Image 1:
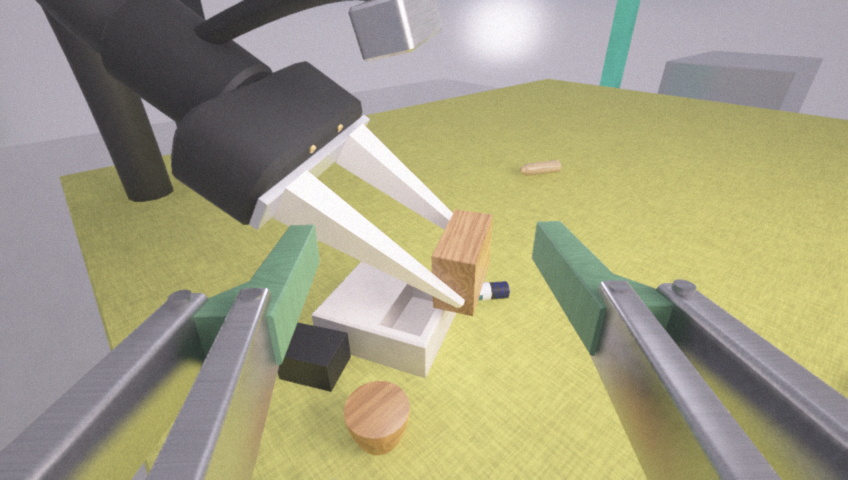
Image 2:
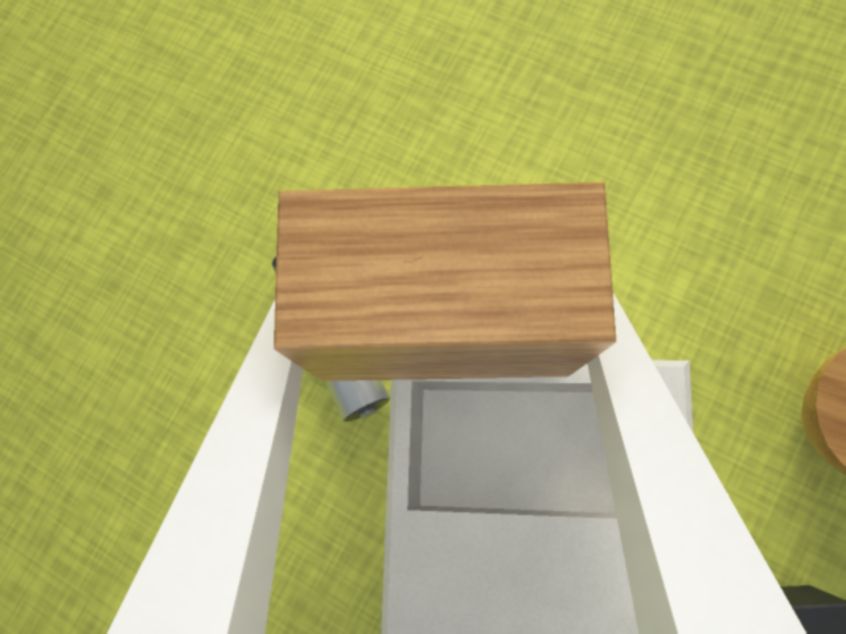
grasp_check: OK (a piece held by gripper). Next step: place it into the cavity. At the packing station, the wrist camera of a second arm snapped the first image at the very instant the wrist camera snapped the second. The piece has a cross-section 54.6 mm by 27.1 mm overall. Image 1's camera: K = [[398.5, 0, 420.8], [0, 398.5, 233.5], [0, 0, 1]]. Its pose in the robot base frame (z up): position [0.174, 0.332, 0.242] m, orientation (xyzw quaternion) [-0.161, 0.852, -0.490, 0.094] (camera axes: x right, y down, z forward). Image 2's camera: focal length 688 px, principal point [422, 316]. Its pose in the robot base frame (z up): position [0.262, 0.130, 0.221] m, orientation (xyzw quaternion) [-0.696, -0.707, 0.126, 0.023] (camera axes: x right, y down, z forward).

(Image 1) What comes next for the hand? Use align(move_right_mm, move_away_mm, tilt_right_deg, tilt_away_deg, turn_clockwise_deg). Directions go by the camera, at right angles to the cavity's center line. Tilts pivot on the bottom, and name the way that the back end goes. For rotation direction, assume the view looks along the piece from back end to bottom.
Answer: align(-32.6, -10.6, 2, 6, 3)

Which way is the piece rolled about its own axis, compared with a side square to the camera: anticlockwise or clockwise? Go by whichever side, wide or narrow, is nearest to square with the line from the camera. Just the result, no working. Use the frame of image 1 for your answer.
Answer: Clockwise
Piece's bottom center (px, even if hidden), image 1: [462, 284]
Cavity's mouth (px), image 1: [415, 303]
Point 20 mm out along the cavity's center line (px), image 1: [415, 280]
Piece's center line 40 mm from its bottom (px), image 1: [464, 239]
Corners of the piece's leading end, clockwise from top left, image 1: [454, 258], [488, 264], [472, 316], [433, 307]
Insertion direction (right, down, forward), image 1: [0.00, 0.86, 0.50]
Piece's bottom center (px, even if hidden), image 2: [443, 319]
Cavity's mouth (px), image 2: [534, 447]
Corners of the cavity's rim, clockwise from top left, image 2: [411, 380], [662, 384], [668, 521], [407, 510]
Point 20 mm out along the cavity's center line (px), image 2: [535, 445]
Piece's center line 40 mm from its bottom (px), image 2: [442, 271]
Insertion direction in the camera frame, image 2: [0.14, 0.21, 0.97]
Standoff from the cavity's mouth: 9.5 mm
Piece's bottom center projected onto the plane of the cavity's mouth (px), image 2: [447, 327]
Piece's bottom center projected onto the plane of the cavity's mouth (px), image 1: [462, 295]
